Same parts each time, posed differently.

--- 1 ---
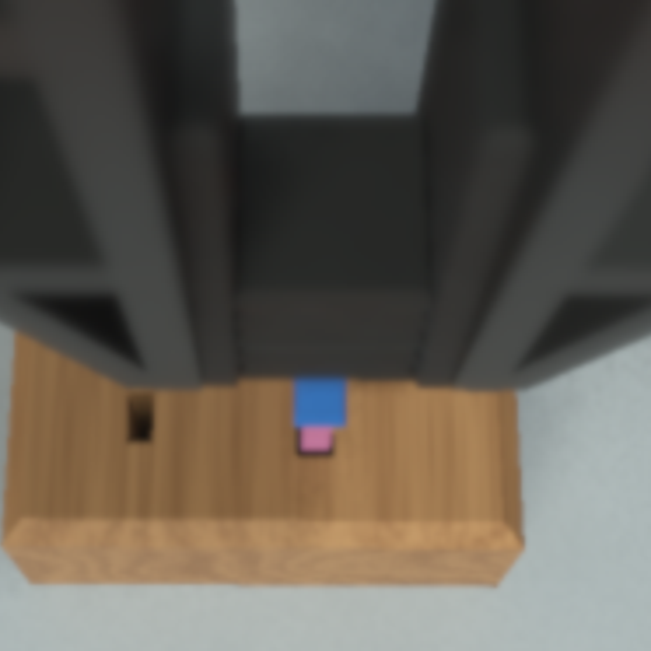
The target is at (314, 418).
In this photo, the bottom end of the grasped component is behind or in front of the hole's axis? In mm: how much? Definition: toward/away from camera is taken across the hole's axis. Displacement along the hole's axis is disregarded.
0.0 mm

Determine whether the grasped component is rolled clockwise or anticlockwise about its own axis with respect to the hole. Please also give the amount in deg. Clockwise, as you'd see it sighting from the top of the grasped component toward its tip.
0.0°

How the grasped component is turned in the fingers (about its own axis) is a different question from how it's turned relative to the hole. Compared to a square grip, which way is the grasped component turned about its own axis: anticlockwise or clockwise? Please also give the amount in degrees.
0.0°

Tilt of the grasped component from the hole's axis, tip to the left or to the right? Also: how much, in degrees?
0.2° right

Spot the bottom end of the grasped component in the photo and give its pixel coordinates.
(315, 417)

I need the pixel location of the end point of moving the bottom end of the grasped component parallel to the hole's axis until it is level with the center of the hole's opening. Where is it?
(315, 418)

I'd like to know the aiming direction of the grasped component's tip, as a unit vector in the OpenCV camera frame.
[0.01, 0.34, 0.94]

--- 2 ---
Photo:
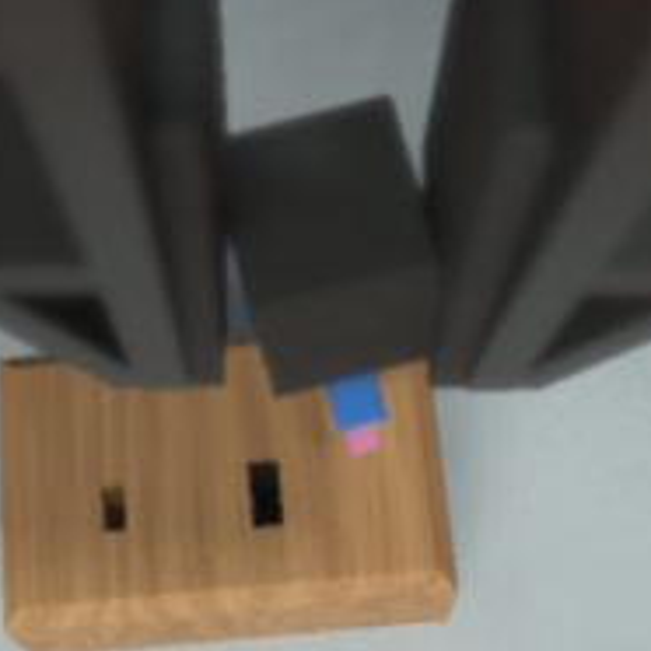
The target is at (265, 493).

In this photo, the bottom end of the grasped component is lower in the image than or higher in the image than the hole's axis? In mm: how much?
1.0 mm higher

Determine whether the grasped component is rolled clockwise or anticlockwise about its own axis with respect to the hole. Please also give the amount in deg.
8.5° anticlockwise

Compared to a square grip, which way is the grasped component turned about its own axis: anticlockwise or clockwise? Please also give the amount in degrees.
13.7° anticlockwise

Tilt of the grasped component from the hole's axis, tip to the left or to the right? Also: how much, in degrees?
2.9° right

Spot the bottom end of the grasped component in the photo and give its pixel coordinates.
(356, 420)

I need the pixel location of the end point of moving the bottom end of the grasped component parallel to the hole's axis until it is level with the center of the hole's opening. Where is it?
(355, 481)

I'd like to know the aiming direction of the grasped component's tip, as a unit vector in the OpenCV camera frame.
[0.10, 0.34, 0.93]

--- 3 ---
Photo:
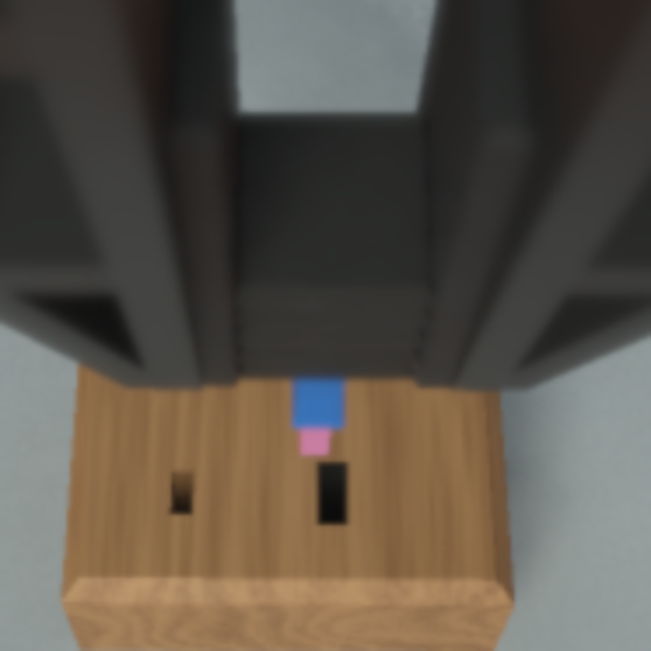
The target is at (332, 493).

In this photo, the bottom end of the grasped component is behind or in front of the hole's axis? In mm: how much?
2.4 mm in front

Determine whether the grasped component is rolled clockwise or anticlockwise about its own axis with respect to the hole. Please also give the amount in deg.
0.0°

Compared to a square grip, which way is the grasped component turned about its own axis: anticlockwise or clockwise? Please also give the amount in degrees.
0.0°

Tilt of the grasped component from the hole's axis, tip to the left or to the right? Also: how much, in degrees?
0.8° left

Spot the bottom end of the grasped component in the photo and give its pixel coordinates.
(313, 422)

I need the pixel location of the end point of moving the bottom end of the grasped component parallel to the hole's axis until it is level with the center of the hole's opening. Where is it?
(308, 518)

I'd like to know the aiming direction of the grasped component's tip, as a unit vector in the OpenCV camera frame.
[0.00, 0.35, 0.94]

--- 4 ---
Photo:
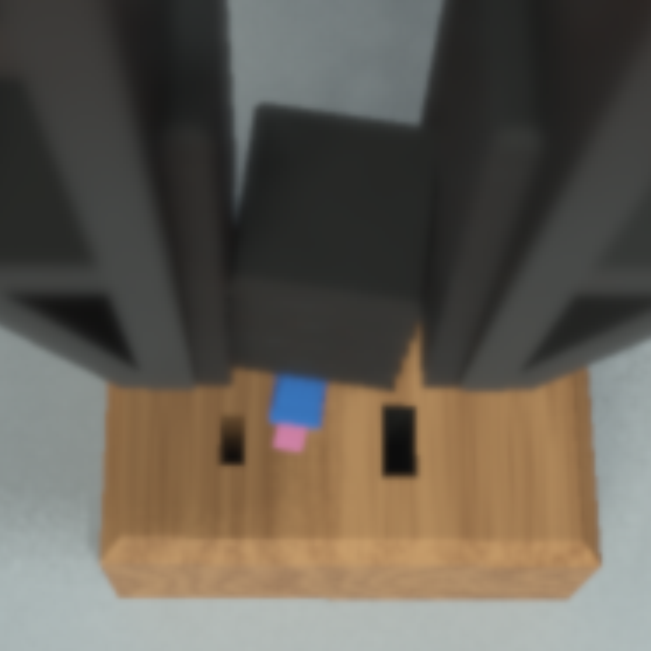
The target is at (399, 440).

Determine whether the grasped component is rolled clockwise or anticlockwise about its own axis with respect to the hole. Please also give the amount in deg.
7.6° clockwise

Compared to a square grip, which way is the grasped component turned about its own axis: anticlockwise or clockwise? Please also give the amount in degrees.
7.6° clockwise

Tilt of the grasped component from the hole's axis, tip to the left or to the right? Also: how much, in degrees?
3.1° left

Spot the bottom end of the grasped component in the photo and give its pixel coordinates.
(291, 418)

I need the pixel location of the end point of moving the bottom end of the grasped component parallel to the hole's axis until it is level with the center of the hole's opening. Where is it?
(291, 438)

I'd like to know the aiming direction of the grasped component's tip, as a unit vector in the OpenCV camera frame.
[-0.05, 0.34, 0.94]

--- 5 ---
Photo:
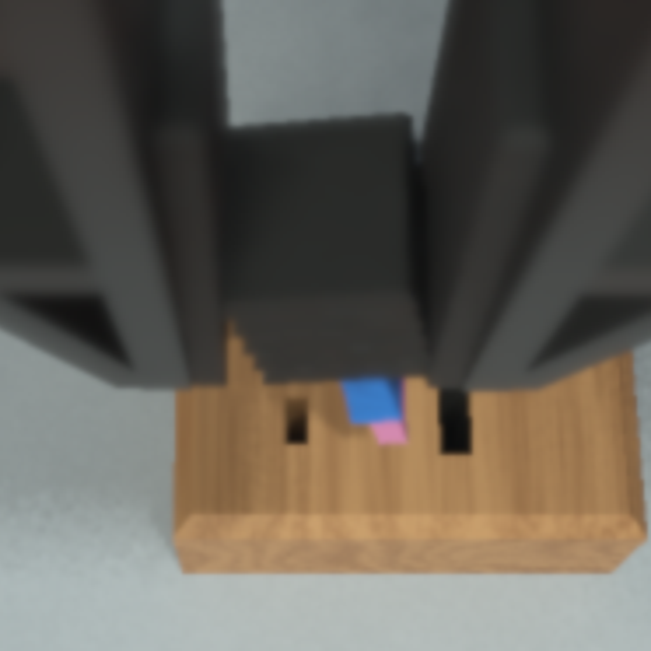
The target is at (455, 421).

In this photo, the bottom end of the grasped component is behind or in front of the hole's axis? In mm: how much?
4.4 mm in front

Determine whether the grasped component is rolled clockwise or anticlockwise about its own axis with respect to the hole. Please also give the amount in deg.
0.3° clockwise

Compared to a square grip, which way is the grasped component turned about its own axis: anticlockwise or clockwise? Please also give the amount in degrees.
0.1° anticlockwise

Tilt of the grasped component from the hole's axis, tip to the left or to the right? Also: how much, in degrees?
9.4° right

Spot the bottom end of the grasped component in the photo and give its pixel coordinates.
(393, 410)

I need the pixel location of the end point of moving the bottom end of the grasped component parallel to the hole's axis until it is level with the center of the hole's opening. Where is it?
(382, 453)

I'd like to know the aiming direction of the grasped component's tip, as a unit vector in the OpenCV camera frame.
[0.19, 0.31, 0.93]

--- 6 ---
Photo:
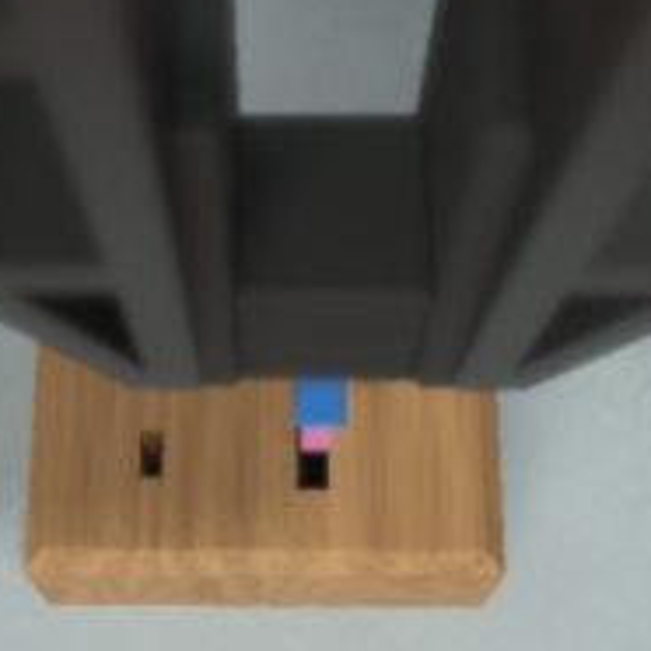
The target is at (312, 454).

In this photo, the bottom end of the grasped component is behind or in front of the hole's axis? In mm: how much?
0.0 mm

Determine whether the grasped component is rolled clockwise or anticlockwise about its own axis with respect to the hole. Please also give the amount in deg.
0.0°

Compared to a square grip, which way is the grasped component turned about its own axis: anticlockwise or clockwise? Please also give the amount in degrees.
0.0°

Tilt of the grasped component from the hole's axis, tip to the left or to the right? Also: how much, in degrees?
0.0°

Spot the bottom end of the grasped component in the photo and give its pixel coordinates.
(315, 417)

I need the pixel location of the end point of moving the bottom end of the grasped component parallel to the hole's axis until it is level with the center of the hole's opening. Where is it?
(312, 454)

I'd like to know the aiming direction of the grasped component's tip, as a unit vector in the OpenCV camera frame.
[0.01, 0.34, 0.94]

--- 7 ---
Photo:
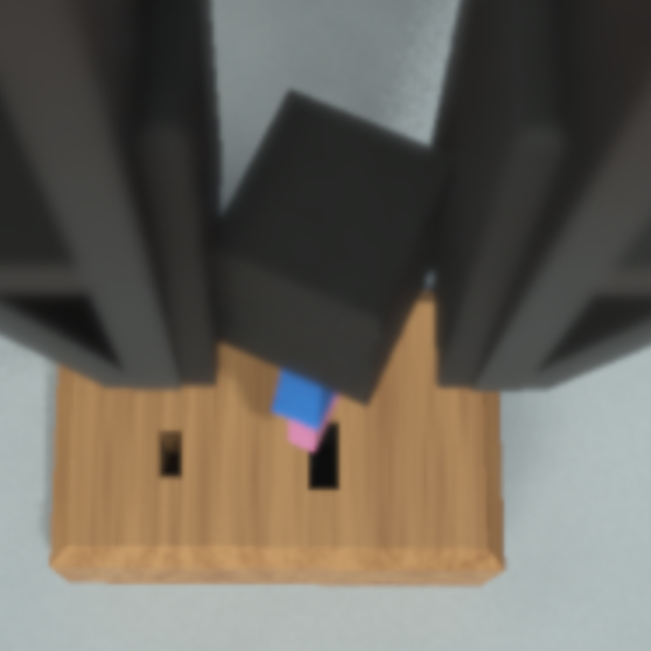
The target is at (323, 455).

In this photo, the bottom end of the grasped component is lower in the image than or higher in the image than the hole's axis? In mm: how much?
0.0 mm

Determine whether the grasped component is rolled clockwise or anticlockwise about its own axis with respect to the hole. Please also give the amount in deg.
24.7° clockwise

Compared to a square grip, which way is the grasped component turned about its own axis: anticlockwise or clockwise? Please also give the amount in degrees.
24.7° clockwise

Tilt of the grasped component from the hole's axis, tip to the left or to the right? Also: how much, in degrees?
0.7° right

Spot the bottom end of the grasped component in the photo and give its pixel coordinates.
(315, 417)

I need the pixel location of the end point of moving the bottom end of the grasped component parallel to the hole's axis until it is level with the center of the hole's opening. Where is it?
(307, 456)

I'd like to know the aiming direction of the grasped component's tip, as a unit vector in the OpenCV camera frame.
[0.01, 0.34, 0.94]

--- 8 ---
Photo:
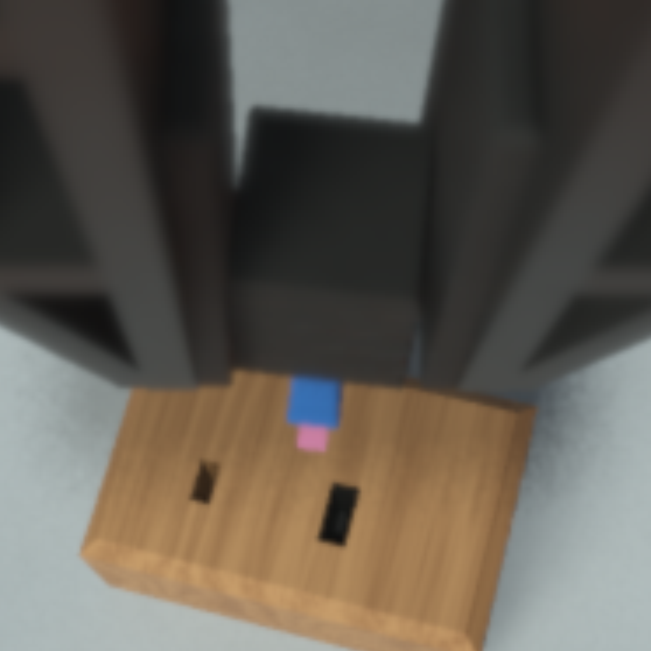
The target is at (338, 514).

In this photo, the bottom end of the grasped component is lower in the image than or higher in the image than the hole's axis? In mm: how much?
0.1 mm lower

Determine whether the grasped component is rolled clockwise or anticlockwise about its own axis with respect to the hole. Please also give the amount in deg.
8.5° anticlockwise

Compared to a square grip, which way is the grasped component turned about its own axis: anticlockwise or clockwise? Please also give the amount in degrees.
6.7° clockwise

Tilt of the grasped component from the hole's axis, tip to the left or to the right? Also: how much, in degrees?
5.8° left

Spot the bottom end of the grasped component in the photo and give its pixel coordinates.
(315, 417)

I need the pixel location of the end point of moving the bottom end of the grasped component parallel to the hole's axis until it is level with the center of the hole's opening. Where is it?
(340, 515)

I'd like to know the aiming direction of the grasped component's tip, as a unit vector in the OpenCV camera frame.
[0.01, 0.34, 0.94]
